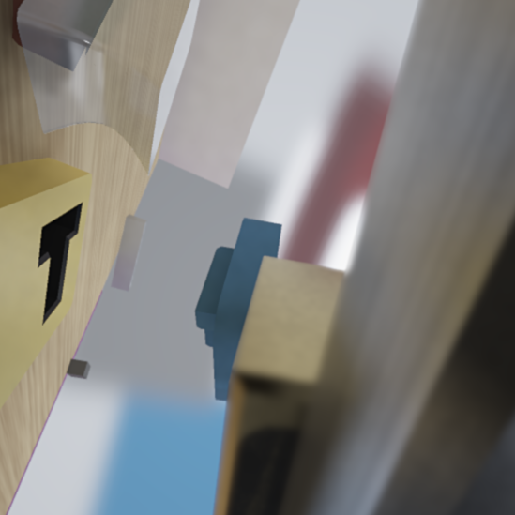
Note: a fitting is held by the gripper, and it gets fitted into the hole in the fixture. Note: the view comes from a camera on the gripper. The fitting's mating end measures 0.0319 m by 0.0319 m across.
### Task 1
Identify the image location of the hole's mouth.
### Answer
[58, 266]
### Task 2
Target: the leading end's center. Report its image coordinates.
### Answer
[208, 306]
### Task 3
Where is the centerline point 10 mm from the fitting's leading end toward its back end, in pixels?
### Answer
[234, 310]
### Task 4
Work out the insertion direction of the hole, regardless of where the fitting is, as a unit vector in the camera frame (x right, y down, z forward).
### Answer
[-0.89, -0.24, -0.39]
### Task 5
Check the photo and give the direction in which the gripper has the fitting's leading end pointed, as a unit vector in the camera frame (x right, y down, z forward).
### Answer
[-0.99, -0.16, -0.05]
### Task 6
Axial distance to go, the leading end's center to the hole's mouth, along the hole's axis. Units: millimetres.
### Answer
47.8 mm
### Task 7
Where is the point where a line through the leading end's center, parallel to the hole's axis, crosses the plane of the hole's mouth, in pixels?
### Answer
[58, 266]
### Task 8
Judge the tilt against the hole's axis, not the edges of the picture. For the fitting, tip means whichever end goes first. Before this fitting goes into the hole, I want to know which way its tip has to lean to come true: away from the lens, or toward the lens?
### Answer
Toward the lens
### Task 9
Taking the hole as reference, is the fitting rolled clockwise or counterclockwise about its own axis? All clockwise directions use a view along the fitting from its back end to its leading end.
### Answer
Counterclockwise
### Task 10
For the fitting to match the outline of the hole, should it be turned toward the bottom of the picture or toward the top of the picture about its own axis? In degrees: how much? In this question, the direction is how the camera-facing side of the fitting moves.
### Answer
Up, 25 degrees
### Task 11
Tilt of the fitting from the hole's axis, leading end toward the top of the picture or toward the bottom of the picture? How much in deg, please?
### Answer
Down, 6 degrees
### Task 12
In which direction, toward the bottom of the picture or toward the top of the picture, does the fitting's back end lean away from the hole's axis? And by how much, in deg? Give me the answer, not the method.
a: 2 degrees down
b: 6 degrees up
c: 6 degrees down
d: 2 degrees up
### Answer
b
